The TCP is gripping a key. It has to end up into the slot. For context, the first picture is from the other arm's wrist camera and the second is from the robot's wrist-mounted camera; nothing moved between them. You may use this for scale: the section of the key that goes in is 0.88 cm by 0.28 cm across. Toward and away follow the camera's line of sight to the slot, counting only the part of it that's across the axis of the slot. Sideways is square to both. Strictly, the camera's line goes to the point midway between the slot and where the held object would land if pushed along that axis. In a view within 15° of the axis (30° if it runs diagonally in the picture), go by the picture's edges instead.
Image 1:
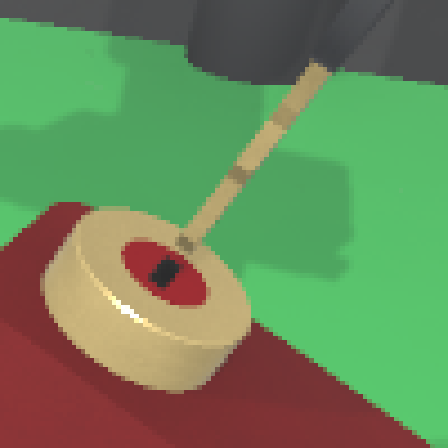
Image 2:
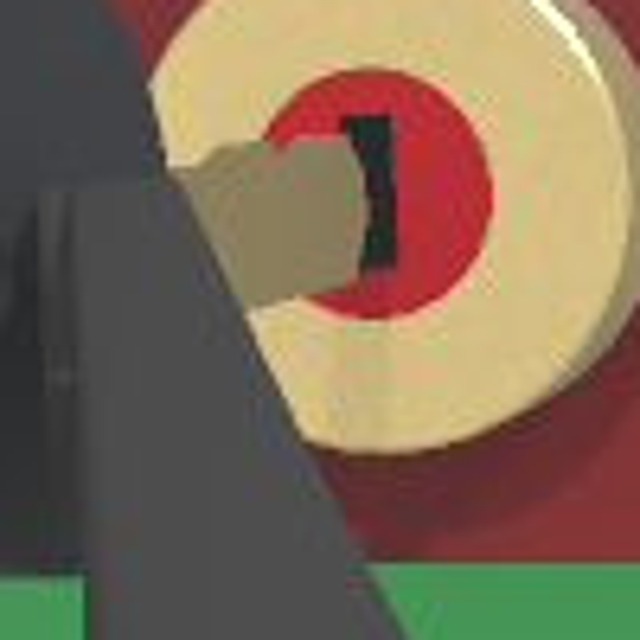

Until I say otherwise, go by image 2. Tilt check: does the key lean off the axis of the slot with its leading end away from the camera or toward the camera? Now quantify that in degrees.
0°
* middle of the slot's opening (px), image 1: (165,272)
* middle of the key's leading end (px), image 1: (185,245)
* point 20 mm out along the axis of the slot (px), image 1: (245,167)
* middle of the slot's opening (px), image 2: (369,193)
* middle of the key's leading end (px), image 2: (343,199)
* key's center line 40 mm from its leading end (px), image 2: (75,257)
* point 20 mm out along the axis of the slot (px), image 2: (259,218)
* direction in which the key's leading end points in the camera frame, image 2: [0.38, -0.06, 0.92]
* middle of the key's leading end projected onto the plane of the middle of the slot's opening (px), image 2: (370,193)
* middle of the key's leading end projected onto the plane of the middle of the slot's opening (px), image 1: (164,272)
